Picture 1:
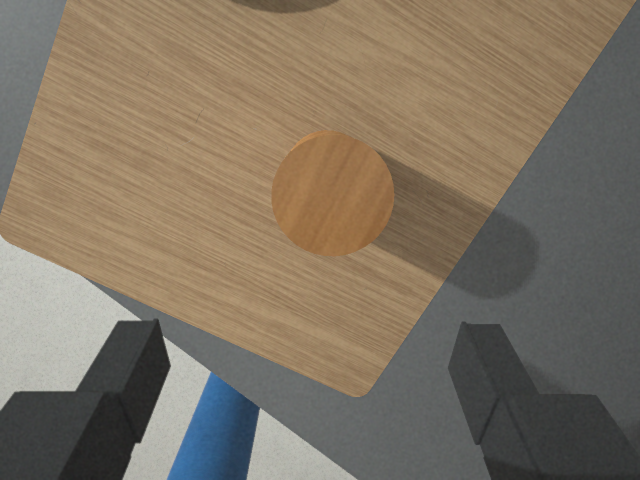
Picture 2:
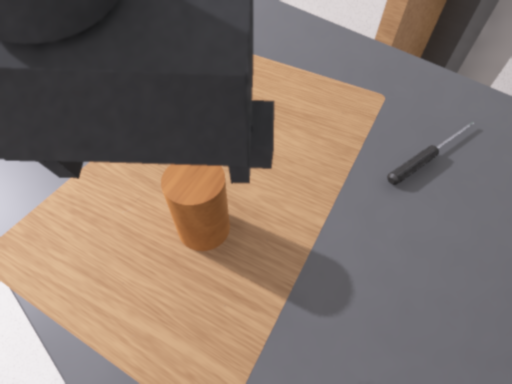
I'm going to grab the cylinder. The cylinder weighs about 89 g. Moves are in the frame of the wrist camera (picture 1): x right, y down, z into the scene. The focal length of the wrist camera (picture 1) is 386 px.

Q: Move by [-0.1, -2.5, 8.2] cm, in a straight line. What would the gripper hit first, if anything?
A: Nothing
